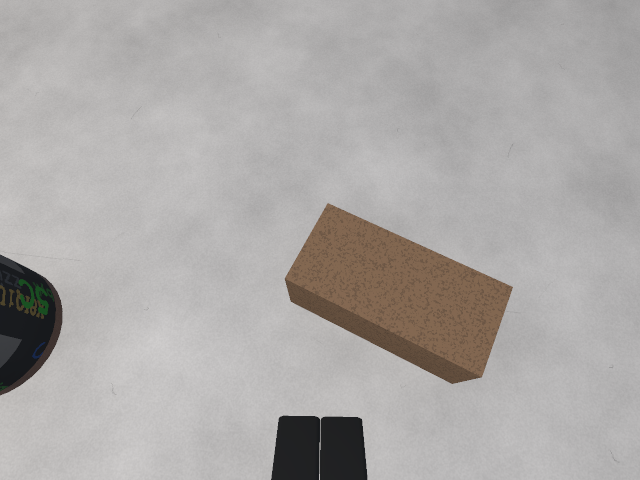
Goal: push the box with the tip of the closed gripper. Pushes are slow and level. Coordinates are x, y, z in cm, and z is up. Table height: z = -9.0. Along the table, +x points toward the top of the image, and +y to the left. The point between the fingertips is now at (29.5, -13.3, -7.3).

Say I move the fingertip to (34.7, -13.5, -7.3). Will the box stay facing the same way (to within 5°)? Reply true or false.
false

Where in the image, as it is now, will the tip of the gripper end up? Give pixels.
(323, 272)

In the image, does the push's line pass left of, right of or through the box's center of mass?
Left of it

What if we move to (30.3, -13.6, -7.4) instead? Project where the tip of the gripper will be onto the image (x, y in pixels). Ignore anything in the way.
(327, 396)
